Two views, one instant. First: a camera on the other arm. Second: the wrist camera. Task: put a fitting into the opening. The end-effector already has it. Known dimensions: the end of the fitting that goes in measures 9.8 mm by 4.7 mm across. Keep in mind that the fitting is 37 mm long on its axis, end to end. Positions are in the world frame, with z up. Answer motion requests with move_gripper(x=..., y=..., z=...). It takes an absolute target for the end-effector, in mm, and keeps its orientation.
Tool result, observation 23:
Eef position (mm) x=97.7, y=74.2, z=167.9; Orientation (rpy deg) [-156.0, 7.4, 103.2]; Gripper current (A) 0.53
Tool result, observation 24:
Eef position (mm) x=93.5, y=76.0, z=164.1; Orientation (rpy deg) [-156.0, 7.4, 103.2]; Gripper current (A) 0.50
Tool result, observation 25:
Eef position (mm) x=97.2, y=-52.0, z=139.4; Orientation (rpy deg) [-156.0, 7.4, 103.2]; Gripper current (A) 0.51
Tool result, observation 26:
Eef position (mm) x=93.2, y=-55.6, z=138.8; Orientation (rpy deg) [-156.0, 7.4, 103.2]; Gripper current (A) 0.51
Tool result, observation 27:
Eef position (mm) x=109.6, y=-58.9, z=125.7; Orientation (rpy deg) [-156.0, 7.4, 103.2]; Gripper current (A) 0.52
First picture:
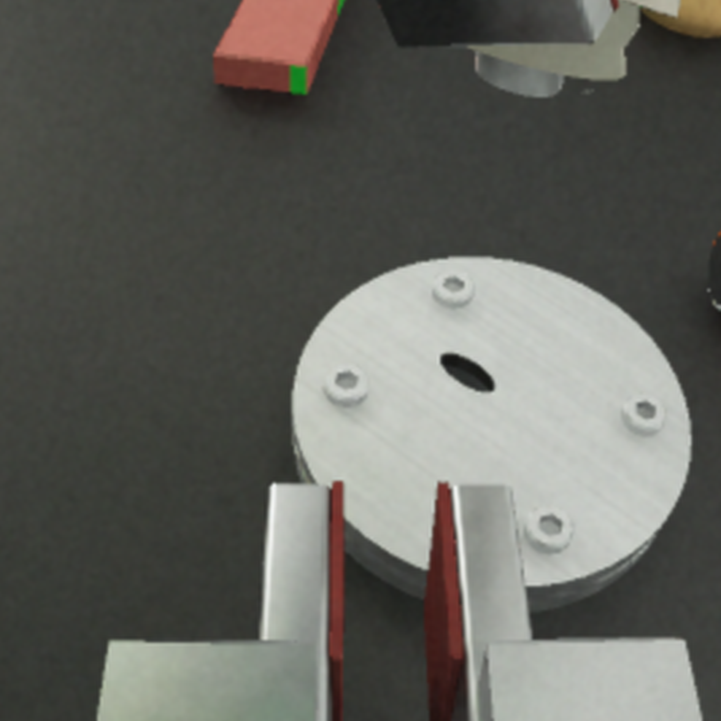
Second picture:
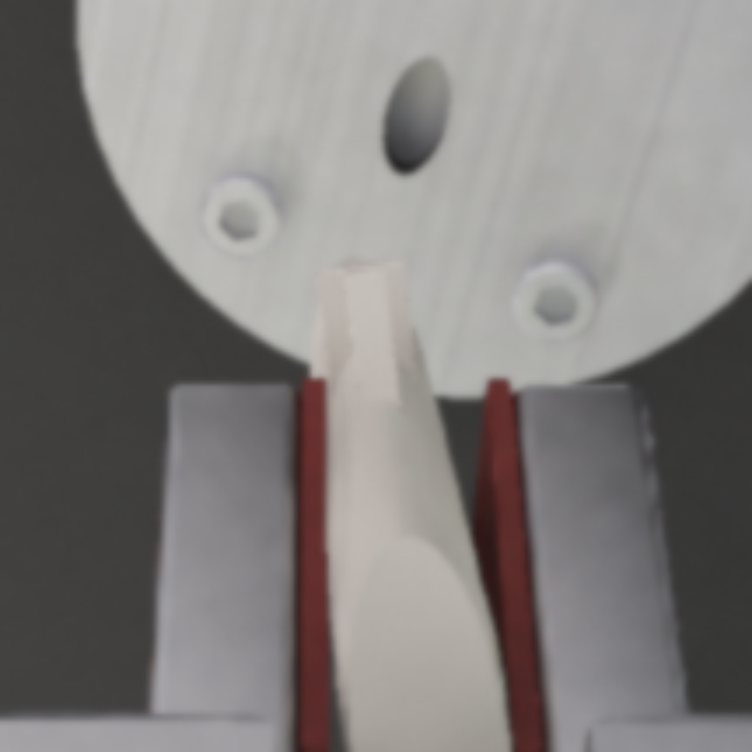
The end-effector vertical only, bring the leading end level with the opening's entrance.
move_gripper(x=109.6, y=-58.9, z=71.0)

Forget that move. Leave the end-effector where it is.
move_gripper(x=109.6, y=-58.9, z=125.7)

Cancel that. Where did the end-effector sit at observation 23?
x=97.7, y=74.2, z=167.9
